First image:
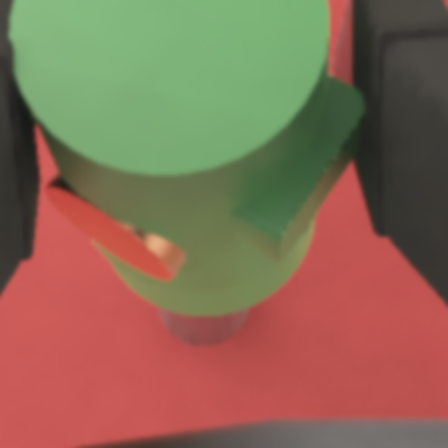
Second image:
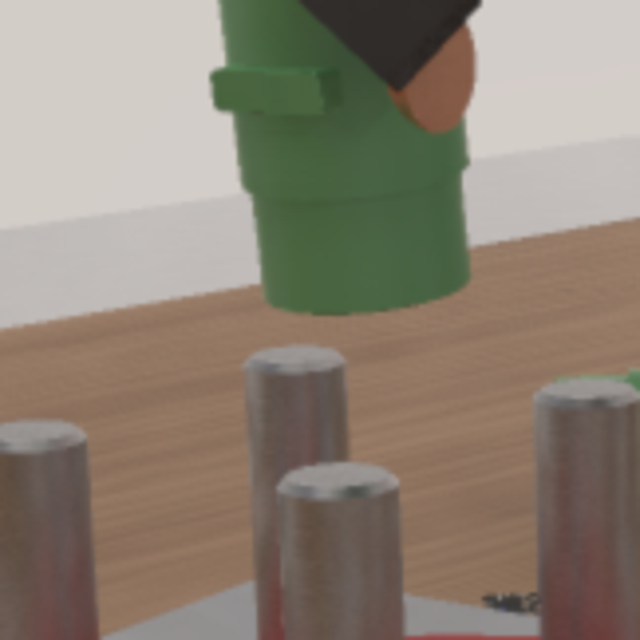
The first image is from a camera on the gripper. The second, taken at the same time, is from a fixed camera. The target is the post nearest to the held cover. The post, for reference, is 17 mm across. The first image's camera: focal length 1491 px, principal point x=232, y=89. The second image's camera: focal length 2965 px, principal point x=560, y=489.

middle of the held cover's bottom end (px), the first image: x=206, y=210
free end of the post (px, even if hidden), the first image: x=204, y=222
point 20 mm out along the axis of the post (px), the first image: x=204, y=185
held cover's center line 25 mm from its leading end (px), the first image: x=192, y=140
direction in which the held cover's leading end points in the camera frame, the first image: [0.05, 0.40, 0.92]
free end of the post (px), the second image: x=337, y=475
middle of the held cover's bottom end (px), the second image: x=368, y=287
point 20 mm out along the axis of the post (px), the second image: x=331, y=333
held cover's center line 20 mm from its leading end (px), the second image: x=352, y=143
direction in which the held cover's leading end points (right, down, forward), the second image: [0.09, 0.95, 0.31]
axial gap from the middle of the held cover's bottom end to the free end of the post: 0.0261 m
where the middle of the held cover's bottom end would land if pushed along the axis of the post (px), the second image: x=375, y=473
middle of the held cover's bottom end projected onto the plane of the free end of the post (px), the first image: x=205, y=256
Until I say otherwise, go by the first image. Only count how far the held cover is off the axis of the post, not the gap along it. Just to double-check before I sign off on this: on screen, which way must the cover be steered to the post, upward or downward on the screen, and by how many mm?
Upward, 5.2 mm
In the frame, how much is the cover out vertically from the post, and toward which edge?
5.2 mm, toward the bottom edge
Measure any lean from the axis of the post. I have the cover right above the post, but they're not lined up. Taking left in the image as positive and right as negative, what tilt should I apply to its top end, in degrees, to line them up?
-4°
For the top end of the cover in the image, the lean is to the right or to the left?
left
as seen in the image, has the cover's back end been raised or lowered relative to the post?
it's been raised.
